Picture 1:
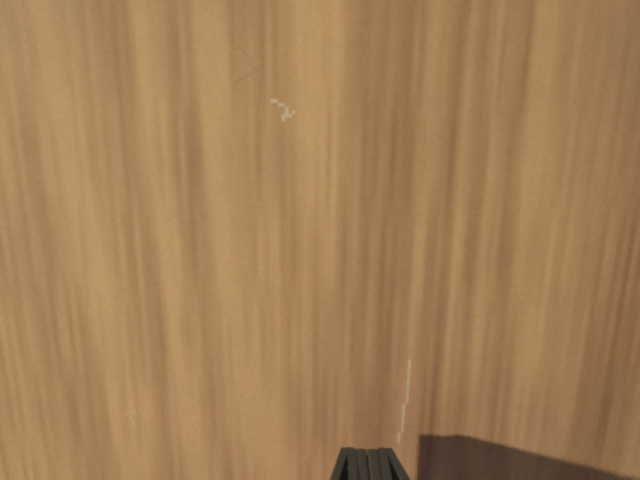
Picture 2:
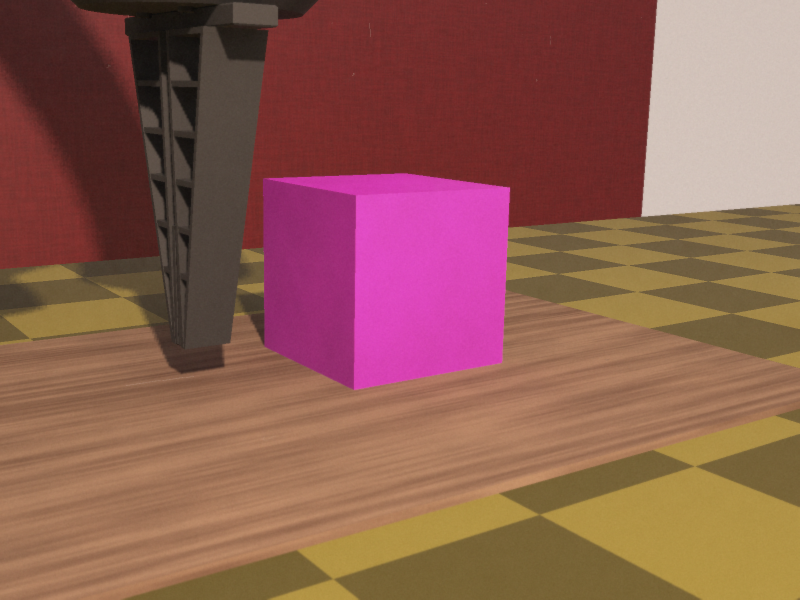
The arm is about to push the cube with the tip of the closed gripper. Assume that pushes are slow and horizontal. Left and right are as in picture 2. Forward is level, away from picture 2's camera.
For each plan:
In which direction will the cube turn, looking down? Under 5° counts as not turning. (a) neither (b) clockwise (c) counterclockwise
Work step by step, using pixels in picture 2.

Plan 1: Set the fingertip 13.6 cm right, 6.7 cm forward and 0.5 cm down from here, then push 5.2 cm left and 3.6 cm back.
Center of mass: (382, 270)
Path: (573, 319) to (447, 339)
Looking along the push, its line passes 2.4 cm left of the center of mass.
Pushing on the left turns it clockwise.
Answer: b
